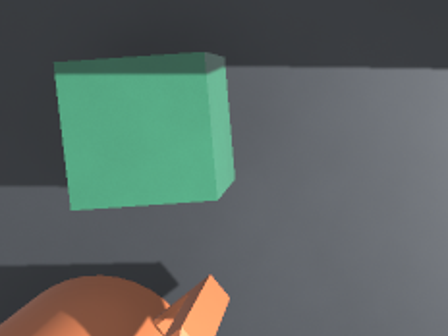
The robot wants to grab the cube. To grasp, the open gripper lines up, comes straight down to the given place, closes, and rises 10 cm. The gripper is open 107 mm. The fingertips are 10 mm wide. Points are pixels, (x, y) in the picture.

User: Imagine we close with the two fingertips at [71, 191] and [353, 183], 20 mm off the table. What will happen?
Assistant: It slips out as the fingers close.
